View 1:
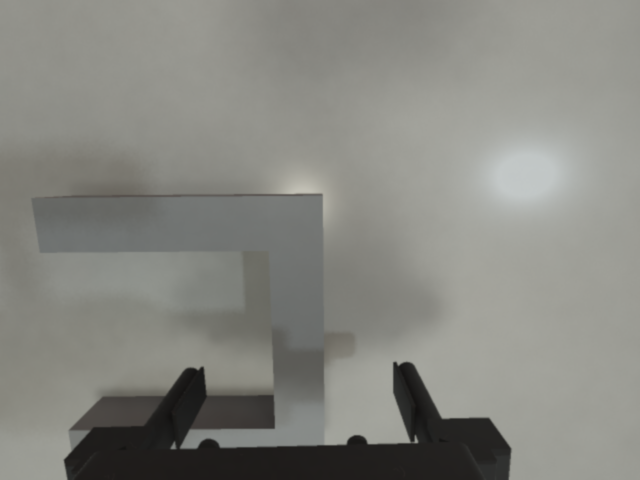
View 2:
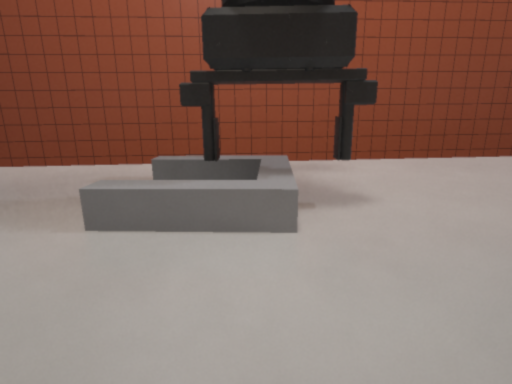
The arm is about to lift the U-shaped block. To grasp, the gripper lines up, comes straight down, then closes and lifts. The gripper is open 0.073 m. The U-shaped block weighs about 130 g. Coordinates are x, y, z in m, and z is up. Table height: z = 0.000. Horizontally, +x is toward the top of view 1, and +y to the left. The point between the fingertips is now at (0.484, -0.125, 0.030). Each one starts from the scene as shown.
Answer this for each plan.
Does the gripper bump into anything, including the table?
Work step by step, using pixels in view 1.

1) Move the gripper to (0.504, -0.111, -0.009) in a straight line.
Path of the gripper's tip: (299, 379) to (276, 296)
Height above the table: 0.030 m to -0.009 m
After 0.036 m, a finger hits the table at (360, 322).
Answer: Yes.

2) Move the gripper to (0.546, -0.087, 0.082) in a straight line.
Path of the gripper's tip: (299, 379) to (90, 251)
Height above the table: 0.030 m to 0.082 m
Nothing is in the way.
Answer: No.

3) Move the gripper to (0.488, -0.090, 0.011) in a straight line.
Path of the gripper's tip: (299, 379) to (222, 347)
Height above the table: 0.030 m to 0.011 m
After 0.031 m, a finger hits the U-shaped block at (323, 338).
Answer: Yes.

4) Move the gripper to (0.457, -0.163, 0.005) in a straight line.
Path of the gripper's tip: (299, 379) to (382, 401)
Height above the table: 0.030 m to 0.005 m
After 0.035 m, a finger hits the U-shaped block at (275, 424).
Answer: Yes.
